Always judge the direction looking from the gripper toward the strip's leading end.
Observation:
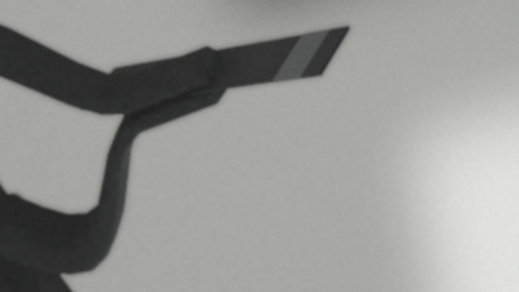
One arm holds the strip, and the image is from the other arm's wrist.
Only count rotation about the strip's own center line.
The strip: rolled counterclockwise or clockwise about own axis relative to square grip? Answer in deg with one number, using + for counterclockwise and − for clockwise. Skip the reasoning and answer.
-4.5
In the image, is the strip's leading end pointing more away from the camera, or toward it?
Toward
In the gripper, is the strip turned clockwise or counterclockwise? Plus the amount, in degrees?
Clockwise, 4.5°
